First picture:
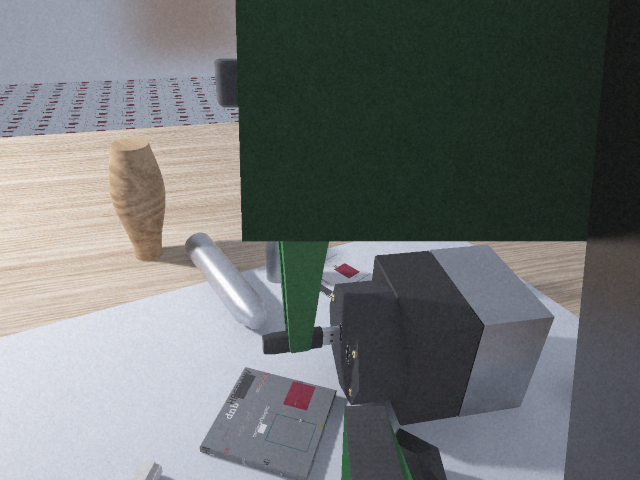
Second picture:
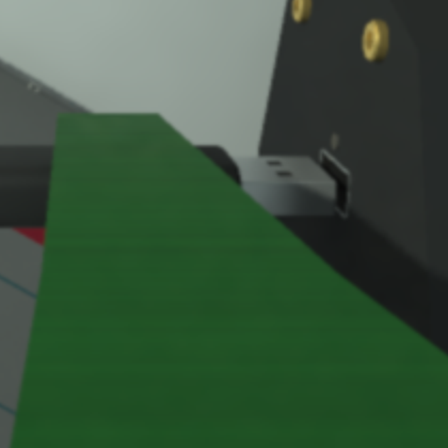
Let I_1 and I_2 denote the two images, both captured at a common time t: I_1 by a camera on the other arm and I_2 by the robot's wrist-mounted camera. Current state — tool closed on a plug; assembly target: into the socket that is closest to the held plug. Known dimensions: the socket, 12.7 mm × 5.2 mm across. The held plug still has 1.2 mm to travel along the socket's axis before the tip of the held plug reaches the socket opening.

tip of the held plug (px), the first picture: (339, 334)
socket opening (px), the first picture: (340, 332)
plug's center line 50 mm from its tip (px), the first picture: (263, 344)
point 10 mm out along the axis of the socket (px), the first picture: (325, 334)
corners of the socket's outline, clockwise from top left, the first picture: (340, 322), (342, 328), (341, 342), (339, 337)
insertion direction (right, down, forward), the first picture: [0.98, -0.08, 0.20]
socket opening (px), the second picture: (333, 182)
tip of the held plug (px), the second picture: (322, 185)
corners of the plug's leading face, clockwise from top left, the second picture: (310, 156), (337, 181), (335, 216), (308, 188)
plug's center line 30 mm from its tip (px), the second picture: (90, 185)
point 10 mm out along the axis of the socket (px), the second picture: (255, 179)
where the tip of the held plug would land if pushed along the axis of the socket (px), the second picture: (331, 185)
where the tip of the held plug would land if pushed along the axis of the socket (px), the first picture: (341, 334)
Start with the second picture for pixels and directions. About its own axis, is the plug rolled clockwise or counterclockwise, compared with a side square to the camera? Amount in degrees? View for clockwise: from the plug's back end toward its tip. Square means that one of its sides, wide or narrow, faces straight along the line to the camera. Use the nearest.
clockwise, 16.3 deg
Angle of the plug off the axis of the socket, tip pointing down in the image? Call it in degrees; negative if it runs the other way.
-2.1
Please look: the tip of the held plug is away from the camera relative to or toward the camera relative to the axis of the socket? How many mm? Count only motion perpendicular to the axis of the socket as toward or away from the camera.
away, 0.8 mm
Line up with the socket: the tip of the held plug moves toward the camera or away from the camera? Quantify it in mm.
toward, 0.8 mm
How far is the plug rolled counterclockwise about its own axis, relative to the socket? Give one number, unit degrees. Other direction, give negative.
0.0
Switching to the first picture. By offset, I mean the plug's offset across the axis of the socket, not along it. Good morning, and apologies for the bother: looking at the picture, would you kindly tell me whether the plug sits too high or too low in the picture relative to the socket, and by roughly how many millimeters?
Too low, by 1.0 mm
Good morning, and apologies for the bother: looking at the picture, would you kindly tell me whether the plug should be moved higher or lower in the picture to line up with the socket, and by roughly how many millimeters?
Higher, by 1.0 mm
